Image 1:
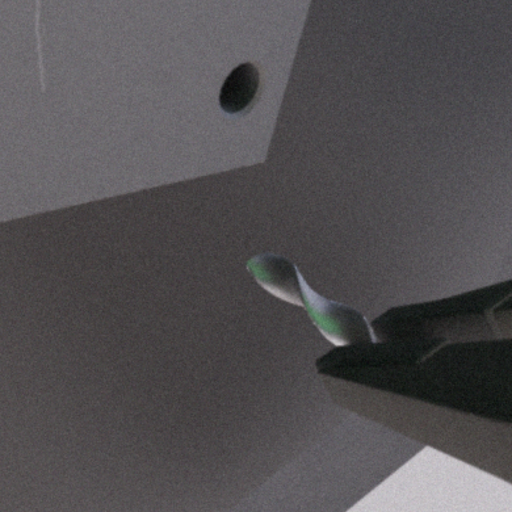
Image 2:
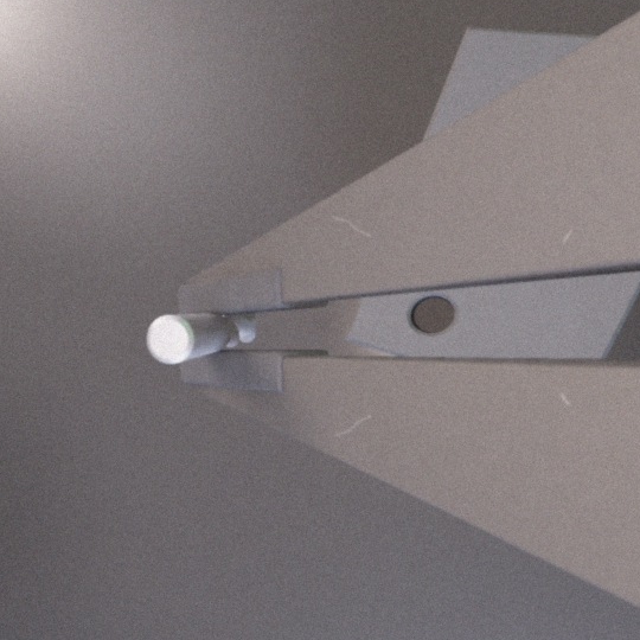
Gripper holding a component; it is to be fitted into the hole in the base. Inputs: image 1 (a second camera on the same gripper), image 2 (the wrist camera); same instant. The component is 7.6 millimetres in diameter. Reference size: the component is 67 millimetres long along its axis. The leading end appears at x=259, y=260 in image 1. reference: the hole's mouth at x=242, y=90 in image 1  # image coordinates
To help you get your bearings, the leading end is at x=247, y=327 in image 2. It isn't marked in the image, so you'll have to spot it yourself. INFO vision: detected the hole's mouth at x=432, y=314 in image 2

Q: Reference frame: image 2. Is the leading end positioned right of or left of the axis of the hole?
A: Left

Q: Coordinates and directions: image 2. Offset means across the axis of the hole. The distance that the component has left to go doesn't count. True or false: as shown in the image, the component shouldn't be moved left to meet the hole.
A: True

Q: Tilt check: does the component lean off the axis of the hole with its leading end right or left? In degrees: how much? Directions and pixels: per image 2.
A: 5° left

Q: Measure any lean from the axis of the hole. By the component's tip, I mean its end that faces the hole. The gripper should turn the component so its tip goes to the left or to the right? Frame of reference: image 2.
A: So the tip goes to the right.

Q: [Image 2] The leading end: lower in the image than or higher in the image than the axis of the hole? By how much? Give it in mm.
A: 2.9 mm lower

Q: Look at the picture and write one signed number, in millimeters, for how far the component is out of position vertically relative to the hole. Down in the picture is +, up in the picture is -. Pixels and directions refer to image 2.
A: +2.9 mm

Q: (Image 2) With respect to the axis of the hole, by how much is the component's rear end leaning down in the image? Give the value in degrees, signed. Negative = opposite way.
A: 1

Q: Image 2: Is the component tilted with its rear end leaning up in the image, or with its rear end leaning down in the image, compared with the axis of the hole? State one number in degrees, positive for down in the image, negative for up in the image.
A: 1

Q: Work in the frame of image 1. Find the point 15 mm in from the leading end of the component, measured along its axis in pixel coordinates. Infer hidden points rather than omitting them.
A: x=308, y=298

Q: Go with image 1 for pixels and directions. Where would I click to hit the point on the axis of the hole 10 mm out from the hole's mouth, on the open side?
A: x=282, y=120

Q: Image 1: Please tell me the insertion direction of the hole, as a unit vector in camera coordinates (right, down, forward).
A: [-0.58, -0.67, 0.45]

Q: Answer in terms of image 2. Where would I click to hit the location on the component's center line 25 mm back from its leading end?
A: x=226, y=330

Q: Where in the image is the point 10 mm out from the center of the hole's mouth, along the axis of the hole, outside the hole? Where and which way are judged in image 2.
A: x=430, y=313

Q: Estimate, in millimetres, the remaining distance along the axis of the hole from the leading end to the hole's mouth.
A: 2.3 mm

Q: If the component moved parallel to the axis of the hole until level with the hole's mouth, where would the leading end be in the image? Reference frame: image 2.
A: x=249, y=326

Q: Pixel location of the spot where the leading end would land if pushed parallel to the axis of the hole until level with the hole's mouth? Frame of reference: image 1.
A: x=252, y=254

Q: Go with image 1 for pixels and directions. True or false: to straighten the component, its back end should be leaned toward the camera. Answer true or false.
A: false

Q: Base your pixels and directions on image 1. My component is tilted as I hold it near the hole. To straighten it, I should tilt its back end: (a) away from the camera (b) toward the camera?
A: a

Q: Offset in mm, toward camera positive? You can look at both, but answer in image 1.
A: -33.3 mm
